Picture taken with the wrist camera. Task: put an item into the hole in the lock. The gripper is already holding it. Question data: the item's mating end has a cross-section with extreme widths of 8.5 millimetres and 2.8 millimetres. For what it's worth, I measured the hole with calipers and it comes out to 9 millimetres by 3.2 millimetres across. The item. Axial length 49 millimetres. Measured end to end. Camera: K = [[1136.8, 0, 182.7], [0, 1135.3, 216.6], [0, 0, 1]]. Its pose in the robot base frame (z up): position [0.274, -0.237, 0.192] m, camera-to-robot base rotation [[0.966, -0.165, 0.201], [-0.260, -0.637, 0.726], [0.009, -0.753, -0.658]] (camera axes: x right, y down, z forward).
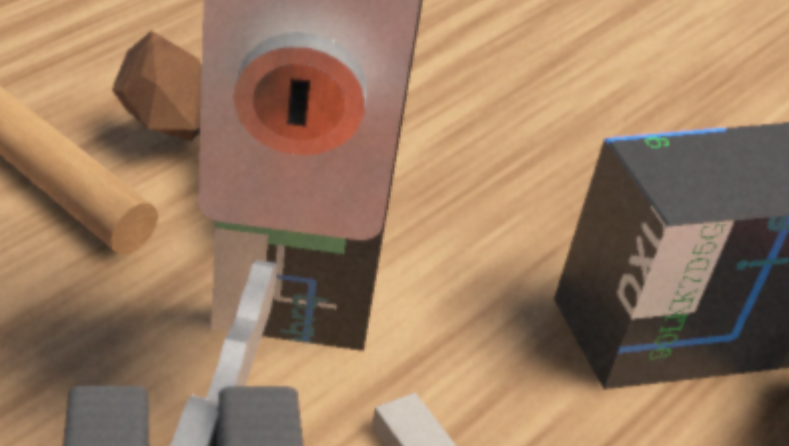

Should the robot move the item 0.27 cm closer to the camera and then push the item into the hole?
Not yet. Swing the item's back end 5 degrees right, pivoting on its tip. Then make that move, and slide it straight in.
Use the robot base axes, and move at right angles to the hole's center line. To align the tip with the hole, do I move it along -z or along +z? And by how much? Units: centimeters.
+z, 0.27 cm
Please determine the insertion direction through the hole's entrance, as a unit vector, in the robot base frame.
[0.43, 0.90, 0.00]
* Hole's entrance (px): [298, 102]
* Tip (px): [267, 268]
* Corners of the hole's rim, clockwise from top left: [290, 78], [310, 80], [306, 126], [286, 124]
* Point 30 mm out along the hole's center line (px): [274, 226]
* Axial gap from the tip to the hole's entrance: 3.58 cm
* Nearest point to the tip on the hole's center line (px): [269, 254]
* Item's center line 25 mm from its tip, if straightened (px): [239, 409]
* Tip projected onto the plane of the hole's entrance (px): [296, 116]
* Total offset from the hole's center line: 0.27 cm
